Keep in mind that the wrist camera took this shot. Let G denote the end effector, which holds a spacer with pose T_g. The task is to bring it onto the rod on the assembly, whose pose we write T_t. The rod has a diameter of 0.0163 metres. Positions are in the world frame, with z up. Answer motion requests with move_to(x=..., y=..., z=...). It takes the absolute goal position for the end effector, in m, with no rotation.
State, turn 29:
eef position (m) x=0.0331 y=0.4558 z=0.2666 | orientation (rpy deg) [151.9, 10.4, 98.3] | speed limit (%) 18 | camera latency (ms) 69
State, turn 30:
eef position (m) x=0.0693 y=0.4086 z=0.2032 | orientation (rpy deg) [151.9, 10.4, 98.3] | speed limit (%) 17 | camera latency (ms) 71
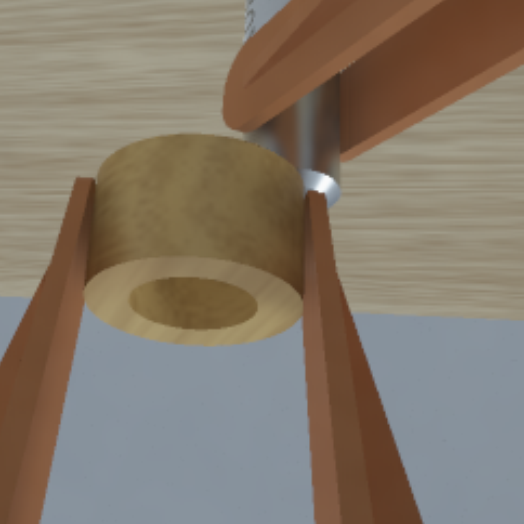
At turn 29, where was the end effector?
x=0.0331 y=0.4558 z=0.2666

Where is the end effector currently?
x=0.0693 y=0.4086 z=0.2032

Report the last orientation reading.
[151.9, 10.4, 98.3]
